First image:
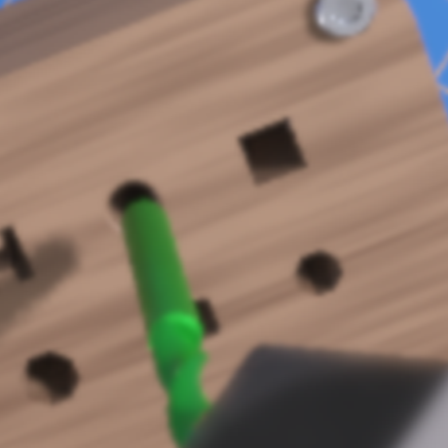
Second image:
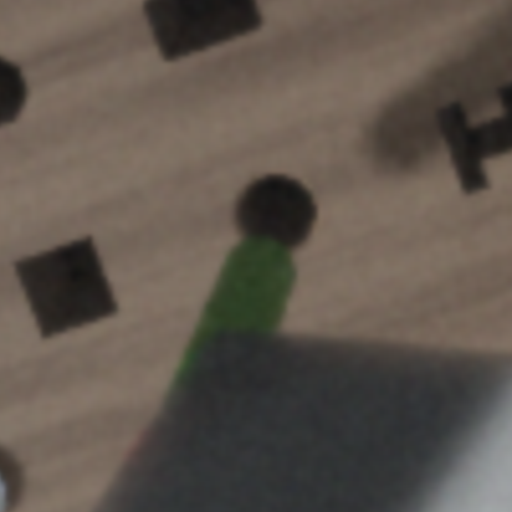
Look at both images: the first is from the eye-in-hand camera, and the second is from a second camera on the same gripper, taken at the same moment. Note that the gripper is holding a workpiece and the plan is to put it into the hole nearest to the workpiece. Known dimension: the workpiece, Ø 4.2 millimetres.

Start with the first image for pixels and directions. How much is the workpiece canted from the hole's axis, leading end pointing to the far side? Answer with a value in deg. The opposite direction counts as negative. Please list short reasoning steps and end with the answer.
If it were straight, the workpiece would be seen about 19° from end-on
It's seen about 20° from end-on
Its back end leans 20 - 19 = 1° to the far side, so its leading end points to the near side
Answer: -1

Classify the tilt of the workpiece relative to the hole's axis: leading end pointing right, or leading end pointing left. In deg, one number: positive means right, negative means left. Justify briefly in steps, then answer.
Leading end at (144, 222)
30 mm back along its center line: (180, 356)
If it were straight, that would be at (171, 354)
The difference has a component of 8.3 px right
At about 13.43 px/mm, that's 8.3 / 13.43 = 0.6 mm
Its back end leans asin(0.6 / 30) = 1° that way, so its leading end points left
Answer: -1

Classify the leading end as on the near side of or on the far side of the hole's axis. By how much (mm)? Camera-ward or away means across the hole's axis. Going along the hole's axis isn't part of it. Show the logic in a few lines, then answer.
The first image: leading end at (144, 222), hole at (133, 207)
The second image: leading end at (259, 271), hole at (277, 214)
Let g be the gap along the axis, d the offset away from the first image's camera, and s the offset to the right in the first image
s ≈ 0.7 mm
In the first image it looks 1.5 mm out along the axis: 0.32 g + 0.95 d - 0.01 s = 1.5
In the second image it looks 3.4 mm out along the axis: 0.22 g - 0.89 d + 0.4 s = 3.4
Solving: g = 8.7 mm, d = -1.4 mm
Answer: near side, 1.4 mm
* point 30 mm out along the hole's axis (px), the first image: (157, 329)
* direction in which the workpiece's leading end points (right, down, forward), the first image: [-0.12, -0.45, 0.89]
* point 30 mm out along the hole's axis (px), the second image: (241, 341)
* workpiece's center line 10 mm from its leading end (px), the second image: (243, 313)
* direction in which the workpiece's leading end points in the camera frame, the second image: [0.12, -0.31, 0.94]
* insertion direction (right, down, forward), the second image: [0.10, -0.32, 0.94]
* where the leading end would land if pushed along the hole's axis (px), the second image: (269, 237)
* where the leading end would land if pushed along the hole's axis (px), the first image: (138, 191)
